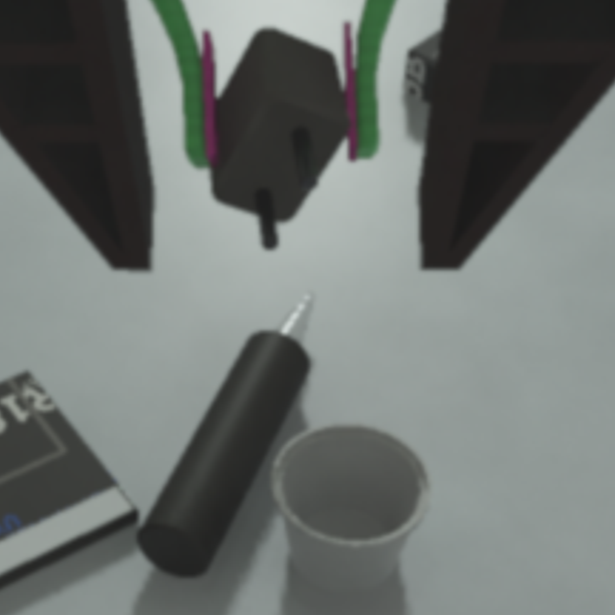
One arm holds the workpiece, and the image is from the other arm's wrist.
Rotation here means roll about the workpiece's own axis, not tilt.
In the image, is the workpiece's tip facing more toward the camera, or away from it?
Toward
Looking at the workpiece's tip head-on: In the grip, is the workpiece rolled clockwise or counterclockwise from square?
Clockwise
